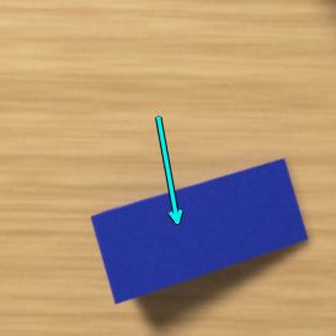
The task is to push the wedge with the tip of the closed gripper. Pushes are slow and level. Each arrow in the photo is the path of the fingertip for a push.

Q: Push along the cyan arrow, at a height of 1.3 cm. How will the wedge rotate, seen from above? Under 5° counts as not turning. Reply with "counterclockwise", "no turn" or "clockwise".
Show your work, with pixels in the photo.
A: The push goes from (158, 118) to (177, 221).
In the photo, it goes mostly down.
The center of mass is at (179, 234).
The push's line passes through the center of mass.
Pushing down, through the center of mass, slides it with almost no turn.
Answer: no turn
